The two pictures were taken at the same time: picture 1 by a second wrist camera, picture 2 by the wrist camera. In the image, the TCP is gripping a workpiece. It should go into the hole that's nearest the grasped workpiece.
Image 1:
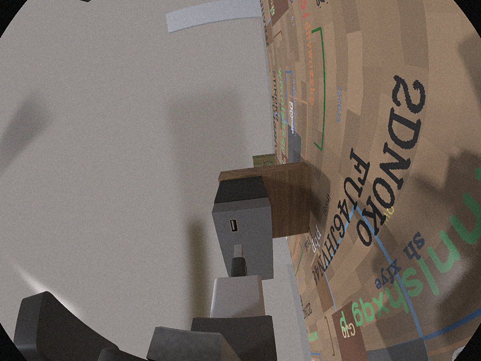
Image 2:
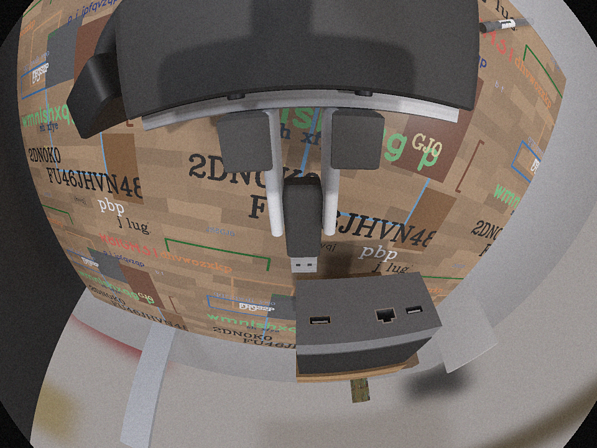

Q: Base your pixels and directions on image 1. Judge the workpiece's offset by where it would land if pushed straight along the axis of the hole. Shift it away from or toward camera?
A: Away
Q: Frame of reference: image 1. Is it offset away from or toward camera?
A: Toward
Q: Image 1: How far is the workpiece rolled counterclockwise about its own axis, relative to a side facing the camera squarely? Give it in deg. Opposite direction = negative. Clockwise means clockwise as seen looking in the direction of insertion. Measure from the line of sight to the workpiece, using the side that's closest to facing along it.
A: +8
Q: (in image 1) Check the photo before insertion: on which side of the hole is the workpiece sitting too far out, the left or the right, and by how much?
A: The right, 5 mm
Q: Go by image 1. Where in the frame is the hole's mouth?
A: [233, 225]
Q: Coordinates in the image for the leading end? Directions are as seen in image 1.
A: [239, 251]
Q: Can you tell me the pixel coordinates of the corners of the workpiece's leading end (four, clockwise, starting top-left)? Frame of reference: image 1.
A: [234, 244], [241, 243], [244, 257], [237, 257]
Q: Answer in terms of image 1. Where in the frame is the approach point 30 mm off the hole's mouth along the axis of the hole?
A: [232, 249]
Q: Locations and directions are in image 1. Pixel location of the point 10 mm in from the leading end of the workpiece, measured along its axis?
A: [239, 262]
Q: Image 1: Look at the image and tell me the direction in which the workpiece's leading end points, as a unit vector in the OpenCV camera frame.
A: [0.00, -0.35, 0.94]
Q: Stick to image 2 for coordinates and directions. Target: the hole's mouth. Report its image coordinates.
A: [320, 320]
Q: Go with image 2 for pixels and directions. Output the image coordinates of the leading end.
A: [304, 269]
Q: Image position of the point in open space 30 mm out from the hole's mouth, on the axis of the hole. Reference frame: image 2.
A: [322, 293]
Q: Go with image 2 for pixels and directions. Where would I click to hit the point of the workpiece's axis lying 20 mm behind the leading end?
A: [303, 238]
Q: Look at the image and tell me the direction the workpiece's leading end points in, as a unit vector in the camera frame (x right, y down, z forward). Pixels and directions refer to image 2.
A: [0.03, 0.80, 0.61]
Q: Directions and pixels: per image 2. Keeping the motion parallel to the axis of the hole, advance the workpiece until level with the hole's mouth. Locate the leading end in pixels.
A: [305, 312]
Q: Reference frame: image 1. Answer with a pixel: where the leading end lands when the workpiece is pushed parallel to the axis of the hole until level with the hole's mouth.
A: [239, 216]
